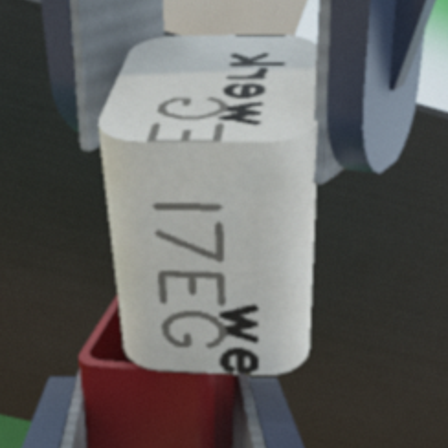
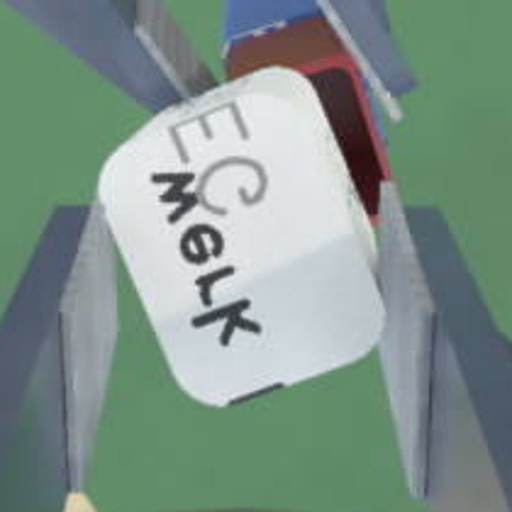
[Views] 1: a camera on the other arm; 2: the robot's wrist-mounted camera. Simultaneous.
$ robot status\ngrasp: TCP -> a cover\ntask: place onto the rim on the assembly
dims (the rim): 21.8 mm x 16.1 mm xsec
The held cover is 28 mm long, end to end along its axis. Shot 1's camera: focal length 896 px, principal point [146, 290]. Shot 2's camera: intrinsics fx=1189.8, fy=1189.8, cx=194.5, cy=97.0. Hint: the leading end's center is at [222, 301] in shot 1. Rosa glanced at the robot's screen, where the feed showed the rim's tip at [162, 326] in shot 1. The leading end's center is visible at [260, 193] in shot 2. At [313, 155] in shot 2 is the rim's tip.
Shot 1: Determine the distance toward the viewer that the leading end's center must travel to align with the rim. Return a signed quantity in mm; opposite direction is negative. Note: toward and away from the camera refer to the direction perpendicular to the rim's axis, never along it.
-0.1

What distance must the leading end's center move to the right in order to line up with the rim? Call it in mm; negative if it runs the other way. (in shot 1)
-7.3

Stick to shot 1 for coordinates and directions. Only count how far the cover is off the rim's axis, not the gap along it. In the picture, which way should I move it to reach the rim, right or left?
left

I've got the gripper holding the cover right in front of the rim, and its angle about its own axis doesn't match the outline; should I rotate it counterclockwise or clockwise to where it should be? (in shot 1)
Rotate it 4° clockwise.

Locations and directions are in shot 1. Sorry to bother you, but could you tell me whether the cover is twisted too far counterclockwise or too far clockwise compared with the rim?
Counterclockwise

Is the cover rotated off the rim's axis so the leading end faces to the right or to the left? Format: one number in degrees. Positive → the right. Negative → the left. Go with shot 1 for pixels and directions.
1

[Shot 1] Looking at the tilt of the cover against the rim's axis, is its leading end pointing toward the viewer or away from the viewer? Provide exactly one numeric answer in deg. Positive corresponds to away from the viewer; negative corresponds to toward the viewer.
11

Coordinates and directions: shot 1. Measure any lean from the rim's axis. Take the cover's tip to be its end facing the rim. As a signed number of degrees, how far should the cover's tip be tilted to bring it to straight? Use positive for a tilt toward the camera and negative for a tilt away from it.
+11°

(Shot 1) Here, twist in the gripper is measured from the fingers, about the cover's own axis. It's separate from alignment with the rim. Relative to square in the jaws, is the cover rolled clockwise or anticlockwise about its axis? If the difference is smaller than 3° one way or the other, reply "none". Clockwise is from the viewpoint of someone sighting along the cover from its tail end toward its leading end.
anticlockwise
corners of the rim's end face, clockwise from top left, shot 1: [123, 285], [240, 293], [211, 376], [73, 363]
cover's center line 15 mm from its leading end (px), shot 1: [218, 194]
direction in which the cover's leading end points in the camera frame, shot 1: [0.07, 0.81, 0.59]
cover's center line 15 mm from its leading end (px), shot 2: [250, 221]
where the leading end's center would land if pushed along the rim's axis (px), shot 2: [259, 183]
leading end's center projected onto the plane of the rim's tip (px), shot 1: [222, 325]

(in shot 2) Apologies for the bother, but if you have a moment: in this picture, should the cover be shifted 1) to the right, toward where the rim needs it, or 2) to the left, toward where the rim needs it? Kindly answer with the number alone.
1

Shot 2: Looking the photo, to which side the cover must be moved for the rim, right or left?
Right
